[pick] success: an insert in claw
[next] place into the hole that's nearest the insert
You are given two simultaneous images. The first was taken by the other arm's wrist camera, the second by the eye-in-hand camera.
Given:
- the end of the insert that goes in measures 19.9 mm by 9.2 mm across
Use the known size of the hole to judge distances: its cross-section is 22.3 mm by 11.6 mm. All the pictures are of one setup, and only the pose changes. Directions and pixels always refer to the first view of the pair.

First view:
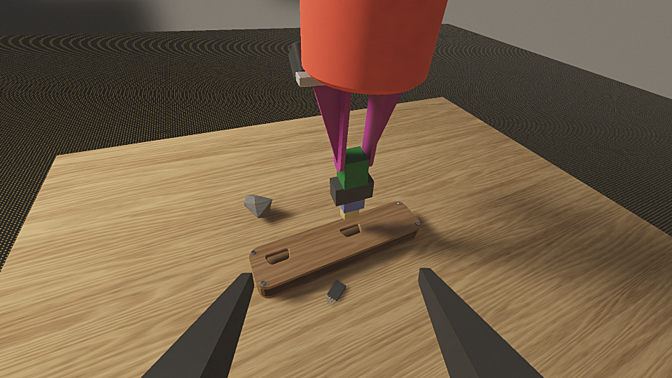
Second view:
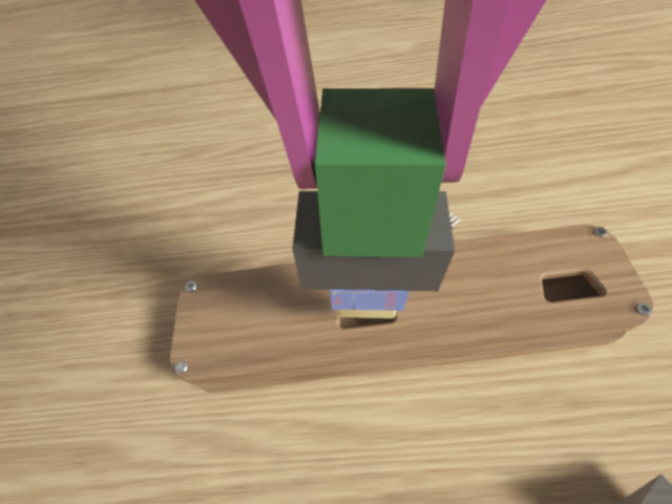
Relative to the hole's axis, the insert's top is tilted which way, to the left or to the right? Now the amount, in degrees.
3° left
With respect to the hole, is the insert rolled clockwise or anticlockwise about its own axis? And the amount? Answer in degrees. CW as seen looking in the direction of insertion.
7° clockwise
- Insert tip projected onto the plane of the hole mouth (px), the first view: [348, 226]
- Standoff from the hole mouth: 18 mm

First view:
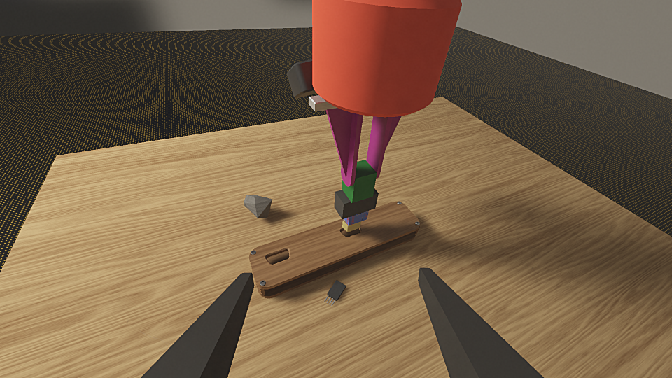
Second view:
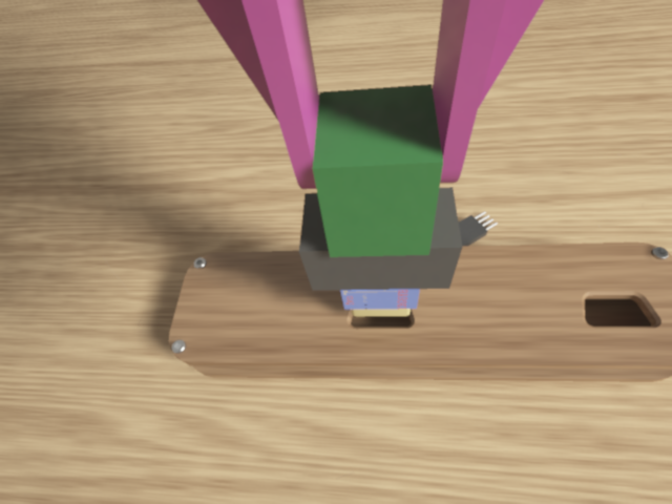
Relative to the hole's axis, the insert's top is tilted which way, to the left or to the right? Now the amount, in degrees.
0°
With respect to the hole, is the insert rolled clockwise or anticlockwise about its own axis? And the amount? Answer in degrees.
0°
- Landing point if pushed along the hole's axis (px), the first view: [351, 230]
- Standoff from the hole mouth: 6 mm
